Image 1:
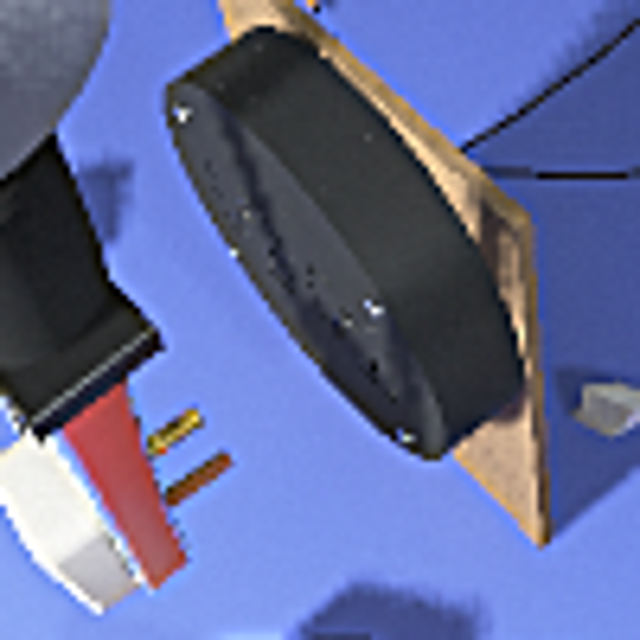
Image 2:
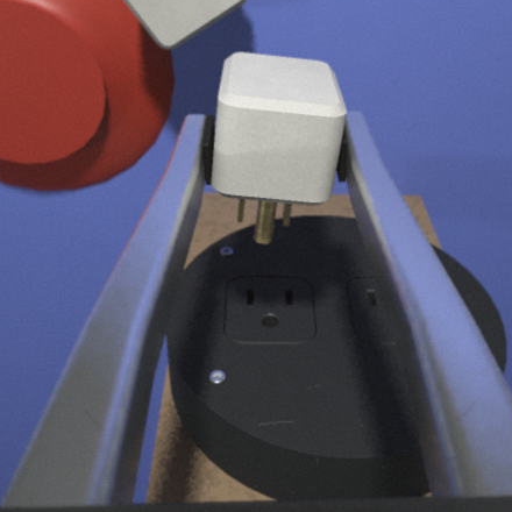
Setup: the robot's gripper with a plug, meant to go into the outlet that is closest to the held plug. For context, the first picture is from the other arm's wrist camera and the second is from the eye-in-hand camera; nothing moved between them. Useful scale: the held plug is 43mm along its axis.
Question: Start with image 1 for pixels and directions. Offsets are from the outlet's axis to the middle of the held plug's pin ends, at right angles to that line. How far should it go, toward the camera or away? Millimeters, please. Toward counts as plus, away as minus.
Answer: -11.7 mm
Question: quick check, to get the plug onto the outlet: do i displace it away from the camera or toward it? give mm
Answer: away from the camera, 11.7 mm
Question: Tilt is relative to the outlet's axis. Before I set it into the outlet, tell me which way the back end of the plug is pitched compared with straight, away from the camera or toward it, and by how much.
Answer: Away from the camera by 6°
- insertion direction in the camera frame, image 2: [-0.03, 0.86, 0.51]
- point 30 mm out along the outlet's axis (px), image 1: (245, 414)
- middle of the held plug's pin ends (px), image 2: (262, 228)
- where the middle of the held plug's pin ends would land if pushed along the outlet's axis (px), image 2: (260, 334)
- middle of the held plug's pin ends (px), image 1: (207, 425)
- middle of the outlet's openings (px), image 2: (269, 307)
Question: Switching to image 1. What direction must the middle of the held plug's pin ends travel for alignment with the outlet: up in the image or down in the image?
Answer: down
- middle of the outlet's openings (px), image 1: (352, 334)
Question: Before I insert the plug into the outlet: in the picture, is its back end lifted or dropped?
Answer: Lifted
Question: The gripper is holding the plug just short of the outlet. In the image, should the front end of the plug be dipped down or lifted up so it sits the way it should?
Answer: up
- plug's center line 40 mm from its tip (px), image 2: (280, 89)
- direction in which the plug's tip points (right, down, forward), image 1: [0.80, -0.57, 0.18]
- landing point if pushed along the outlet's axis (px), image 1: (353, 316)
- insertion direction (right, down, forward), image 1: [0.75, -0.60, 0.27]
